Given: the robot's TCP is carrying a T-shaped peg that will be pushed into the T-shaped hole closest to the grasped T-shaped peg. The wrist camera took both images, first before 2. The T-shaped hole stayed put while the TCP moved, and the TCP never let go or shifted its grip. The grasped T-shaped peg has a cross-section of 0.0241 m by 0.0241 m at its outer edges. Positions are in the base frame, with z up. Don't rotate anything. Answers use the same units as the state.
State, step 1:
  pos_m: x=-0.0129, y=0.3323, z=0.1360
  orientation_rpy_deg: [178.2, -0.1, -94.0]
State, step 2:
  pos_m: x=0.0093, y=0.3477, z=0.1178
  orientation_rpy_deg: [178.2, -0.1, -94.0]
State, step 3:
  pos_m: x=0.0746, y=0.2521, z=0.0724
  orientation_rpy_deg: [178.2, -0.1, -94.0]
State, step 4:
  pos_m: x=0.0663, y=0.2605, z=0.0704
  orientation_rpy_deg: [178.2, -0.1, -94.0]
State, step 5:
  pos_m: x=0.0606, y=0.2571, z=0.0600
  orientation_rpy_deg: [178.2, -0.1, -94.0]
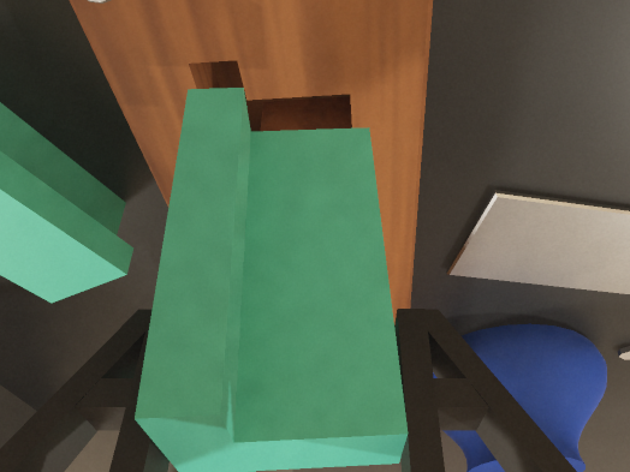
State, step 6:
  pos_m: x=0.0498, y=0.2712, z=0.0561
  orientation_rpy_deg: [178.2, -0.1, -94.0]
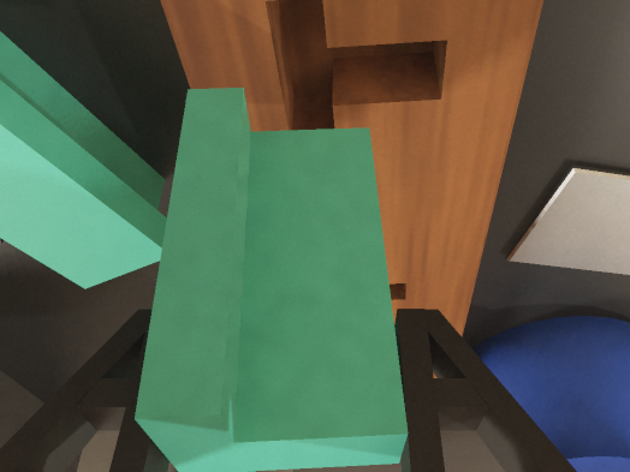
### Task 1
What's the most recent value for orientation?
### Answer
[178.2, -0.1, -94.0]

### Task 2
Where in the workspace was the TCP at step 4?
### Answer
x=0.0663, y=0.2605, z=0.0704

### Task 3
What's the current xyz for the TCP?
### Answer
x=0.0498, y=0.2712, z=0.0561
